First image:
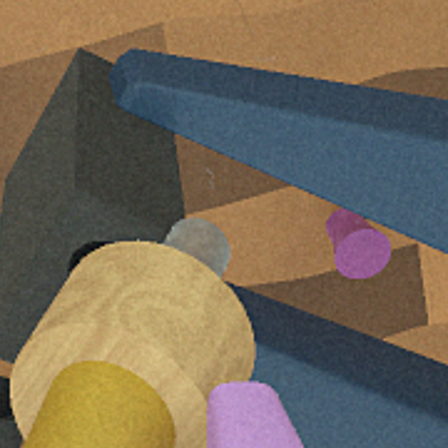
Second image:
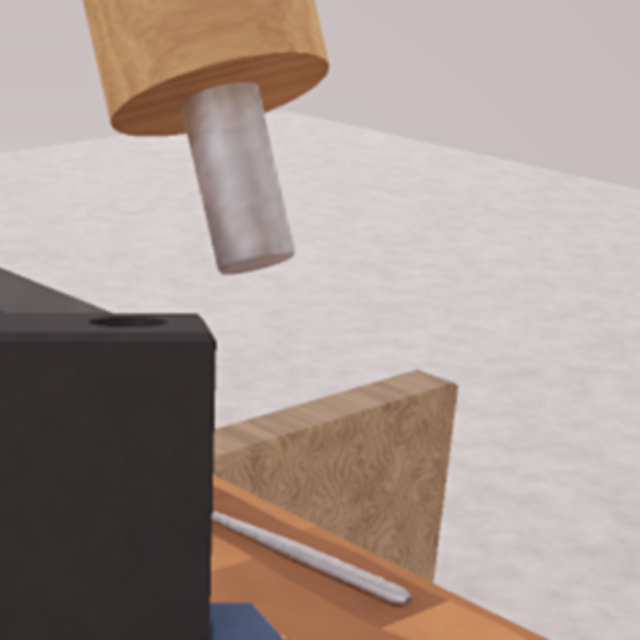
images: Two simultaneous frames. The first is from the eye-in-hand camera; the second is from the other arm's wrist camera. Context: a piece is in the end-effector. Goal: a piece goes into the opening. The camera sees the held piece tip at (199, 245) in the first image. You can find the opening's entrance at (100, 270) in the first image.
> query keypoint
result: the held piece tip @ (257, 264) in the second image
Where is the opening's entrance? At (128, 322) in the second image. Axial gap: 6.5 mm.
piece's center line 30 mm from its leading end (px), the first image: (114, 411)
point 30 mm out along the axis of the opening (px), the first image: (101, 429)
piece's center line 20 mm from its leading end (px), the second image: (211, 64)
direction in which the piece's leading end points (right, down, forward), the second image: [0.22, 0.98, -0.01]
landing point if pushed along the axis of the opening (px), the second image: (255, 331)
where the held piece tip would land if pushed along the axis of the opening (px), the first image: (195, 217)
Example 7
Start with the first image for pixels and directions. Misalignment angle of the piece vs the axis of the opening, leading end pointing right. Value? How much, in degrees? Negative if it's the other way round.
21
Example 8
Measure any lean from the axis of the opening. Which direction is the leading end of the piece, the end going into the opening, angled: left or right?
right
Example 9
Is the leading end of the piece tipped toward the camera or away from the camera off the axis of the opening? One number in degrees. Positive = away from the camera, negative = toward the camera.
-2
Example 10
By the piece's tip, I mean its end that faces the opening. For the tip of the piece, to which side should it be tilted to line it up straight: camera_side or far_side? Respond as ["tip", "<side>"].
["tip", "far_side"]
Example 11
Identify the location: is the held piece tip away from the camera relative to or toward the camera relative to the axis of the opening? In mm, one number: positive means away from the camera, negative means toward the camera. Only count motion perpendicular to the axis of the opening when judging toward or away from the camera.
-6.7
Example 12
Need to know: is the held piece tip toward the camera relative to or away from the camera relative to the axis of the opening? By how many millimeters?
toward, 6.7 mm
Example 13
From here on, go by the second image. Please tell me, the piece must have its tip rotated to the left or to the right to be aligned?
To the left.
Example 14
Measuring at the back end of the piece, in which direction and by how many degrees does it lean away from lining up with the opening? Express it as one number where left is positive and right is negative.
+14°
